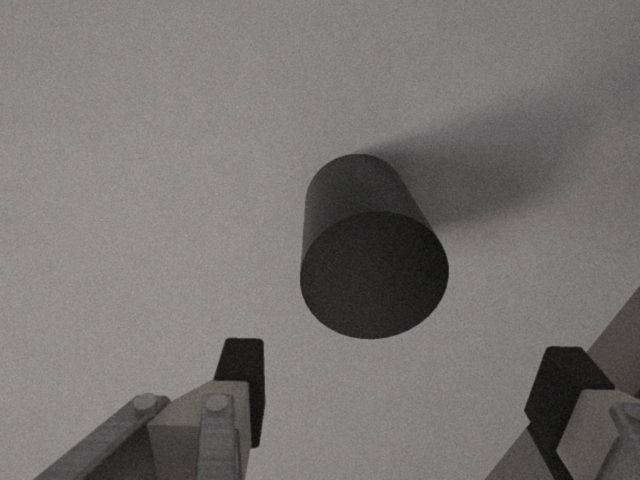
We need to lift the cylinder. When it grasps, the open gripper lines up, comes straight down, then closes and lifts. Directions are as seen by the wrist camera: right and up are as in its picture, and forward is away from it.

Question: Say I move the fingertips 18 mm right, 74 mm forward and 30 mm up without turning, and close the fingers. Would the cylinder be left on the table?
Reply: Yes

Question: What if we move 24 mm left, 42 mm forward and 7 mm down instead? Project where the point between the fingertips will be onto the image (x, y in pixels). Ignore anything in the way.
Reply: (314, 358)

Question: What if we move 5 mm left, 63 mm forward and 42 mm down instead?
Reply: (359, 426)

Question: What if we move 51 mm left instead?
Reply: (220, 376)

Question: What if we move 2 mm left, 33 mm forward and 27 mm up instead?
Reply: (375, 271)
